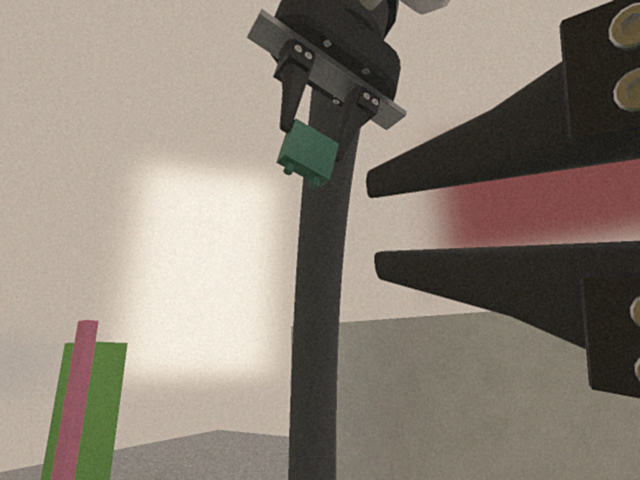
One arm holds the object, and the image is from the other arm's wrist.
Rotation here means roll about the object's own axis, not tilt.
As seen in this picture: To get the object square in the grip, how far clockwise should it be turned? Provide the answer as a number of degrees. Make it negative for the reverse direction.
0
